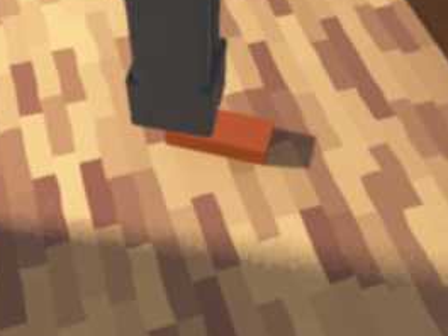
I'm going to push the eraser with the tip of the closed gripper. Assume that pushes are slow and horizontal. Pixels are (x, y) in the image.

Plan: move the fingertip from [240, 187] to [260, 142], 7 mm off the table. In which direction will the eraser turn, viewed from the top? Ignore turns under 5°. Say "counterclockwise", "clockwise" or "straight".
counterclockwise
